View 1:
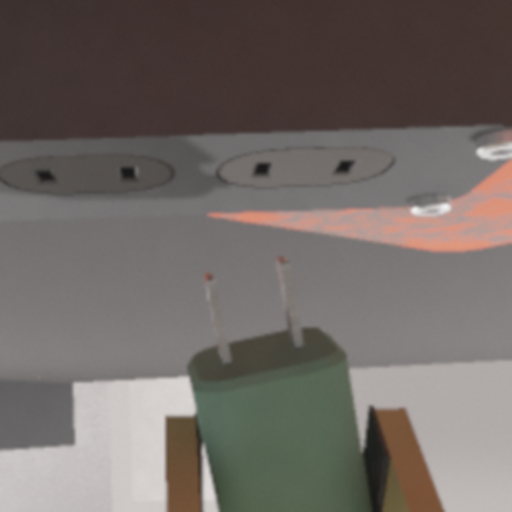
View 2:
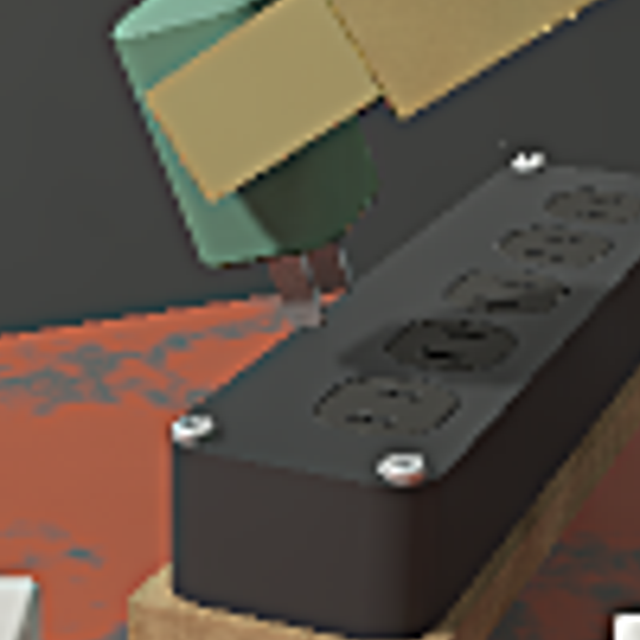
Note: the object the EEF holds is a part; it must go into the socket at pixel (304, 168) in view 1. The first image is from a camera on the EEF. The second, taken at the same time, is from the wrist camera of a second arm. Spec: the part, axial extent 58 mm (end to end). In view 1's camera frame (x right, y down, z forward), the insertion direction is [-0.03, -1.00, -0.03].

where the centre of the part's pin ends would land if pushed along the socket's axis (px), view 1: (243, 194)
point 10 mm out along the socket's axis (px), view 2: (388, 349)
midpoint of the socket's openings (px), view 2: (386, 405)
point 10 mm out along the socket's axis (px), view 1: (306, 234)

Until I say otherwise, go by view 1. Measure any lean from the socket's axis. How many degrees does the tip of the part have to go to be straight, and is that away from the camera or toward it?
19.2°, away from the camera

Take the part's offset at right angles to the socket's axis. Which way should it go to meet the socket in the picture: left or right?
Right
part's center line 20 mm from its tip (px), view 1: (266, 378)
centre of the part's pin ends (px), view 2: (324, 308)

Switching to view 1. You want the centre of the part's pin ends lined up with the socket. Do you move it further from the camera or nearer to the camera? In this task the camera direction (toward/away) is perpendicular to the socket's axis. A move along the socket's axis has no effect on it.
nearer

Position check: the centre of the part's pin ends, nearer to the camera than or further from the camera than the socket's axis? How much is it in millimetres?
further, 13.9 mm
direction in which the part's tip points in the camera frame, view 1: [-0.21, -0.92, -0.33]

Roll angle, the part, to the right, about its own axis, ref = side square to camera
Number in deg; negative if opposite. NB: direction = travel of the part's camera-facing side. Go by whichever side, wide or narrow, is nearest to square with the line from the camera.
4.5
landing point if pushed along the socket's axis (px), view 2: (322, 375)
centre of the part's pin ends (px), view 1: (245, 266)

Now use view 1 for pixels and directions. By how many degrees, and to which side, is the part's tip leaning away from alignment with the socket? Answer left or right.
8.4 degrees, left
